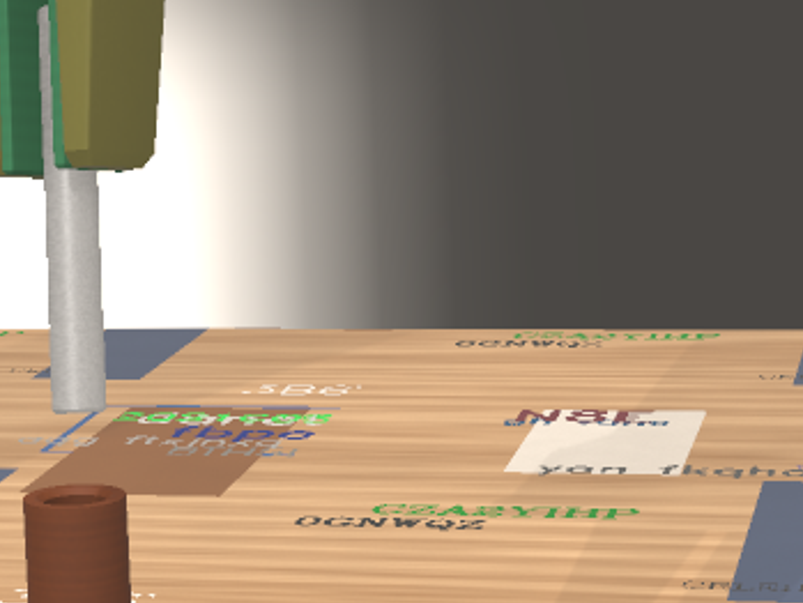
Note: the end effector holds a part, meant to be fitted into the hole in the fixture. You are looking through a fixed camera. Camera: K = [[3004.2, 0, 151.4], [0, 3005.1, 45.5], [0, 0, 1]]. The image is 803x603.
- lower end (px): (79, 413)
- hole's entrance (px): (74, 496)
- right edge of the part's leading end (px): (102, 412)
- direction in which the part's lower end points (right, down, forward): [0.04, 0.99, -0.12]
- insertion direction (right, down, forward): [0.05, 1.00, 0.08]
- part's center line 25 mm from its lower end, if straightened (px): (68, 198)
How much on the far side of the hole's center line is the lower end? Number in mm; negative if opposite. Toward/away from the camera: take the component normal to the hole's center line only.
-1.6
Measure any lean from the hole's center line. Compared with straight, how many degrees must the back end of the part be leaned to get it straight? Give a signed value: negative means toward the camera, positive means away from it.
-12°
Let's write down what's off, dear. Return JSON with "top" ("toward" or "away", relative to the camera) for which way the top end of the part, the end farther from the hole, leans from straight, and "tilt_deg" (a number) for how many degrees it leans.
{"top": "away", "tilt_deg": 12}
